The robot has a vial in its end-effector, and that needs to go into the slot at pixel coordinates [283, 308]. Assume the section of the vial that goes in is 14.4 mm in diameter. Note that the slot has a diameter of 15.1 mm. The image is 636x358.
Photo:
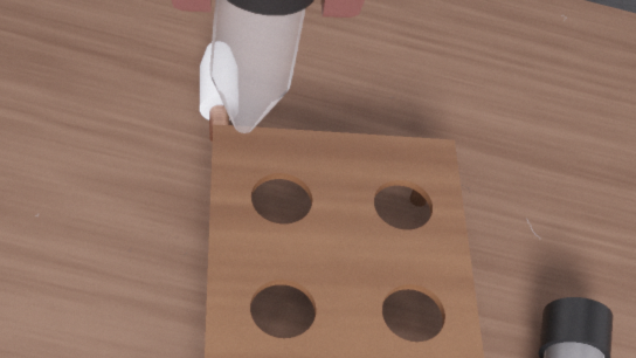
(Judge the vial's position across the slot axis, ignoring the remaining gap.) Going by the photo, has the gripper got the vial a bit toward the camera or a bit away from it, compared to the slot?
A bit away from the camera, 16.2 mm.
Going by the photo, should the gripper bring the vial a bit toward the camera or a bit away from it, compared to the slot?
A bit toward the camera, 16.2 mm.
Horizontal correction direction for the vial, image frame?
right
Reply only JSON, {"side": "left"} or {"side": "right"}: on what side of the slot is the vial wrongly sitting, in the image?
{"side": "left"}
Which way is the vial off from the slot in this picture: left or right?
left
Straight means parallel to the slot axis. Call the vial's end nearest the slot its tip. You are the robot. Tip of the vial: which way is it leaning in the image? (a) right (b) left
b
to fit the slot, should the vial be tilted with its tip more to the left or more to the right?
right
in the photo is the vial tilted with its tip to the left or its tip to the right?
left
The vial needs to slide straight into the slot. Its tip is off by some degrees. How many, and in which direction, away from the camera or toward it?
3.7 degrees, toward the camera.
